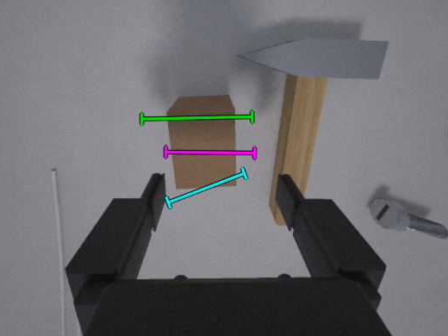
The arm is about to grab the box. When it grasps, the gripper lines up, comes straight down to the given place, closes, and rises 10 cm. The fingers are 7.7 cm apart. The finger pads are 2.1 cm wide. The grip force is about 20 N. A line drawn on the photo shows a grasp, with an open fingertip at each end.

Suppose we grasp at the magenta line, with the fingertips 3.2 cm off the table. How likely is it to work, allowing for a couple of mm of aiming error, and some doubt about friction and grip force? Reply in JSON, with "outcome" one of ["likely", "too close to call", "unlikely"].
{"outcome": "likely"}
